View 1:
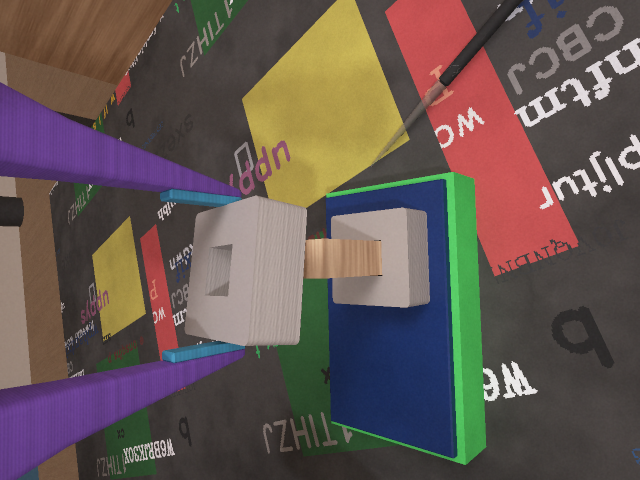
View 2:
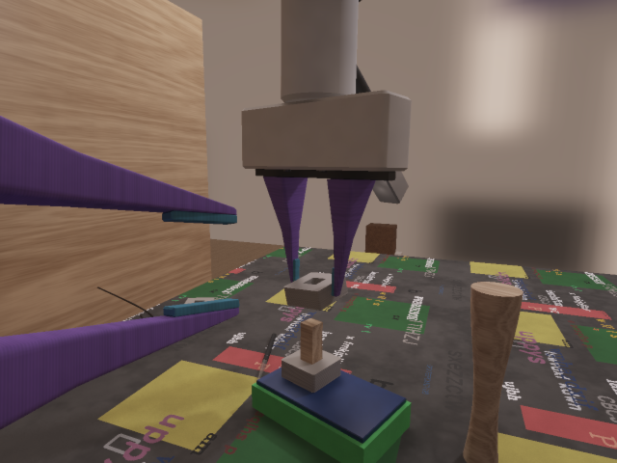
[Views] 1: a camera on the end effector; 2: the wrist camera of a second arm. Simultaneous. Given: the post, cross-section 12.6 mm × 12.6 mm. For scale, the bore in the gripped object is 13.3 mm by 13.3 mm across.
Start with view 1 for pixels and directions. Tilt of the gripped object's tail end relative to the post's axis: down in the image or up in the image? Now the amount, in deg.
Up, 7°

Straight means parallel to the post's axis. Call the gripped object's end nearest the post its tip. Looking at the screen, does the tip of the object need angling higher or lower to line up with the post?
Higher

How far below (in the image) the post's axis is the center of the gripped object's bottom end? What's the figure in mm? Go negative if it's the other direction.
4.7

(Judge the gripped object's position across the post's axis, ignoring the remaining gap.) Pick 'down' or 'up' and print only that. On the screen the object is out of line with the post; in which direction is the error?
down

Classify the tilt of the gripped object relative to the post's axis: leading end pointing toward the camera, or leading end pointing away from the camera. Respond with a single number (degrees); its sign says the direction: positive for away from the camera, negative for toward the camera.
-7

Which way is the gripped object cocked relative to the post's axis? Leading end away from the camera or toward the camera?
Toward

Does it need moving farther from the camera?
Yes.

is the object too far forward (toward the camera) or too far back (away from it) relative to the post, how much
too far forward, 1.6 mm

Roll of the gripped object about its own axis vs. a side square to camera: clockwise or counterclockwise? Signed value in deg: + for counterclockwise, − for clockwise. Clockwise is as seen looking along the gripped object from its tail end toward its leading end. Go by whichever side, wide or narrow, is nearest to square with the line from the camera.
4

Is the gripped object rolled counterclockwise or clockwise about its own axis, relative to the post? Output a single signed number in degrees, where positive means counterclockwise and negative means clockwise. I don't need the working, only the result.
1
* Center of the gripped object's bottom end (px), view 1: (265, 275)
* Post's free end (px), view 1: (310, 258)
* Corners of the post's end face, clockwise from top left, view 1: (296, 240), (324, 238), (325, 278), (296, 278)
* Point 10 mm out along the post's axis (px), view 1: (287, 259)
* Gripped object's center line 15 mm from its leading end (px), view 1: (218, 270)
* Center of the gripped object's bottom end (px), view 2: (317, 299)
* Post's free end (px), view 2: (311, 322)
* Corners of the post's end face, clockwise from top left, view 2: (300, 322), (310, 318), (322, 322), (312, 326)
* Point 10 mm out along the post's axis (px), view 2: (311, 310)
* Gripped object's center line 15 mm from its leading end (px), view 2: (314, 281)
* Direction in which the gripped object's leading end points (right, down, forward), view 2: [0.17, 0.97, 0.18]
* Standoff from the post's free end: 20.3 mm
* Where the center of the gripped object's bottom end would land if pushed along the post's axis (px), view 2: (317, 323)
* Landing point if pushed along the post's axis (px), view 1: (314, 273)
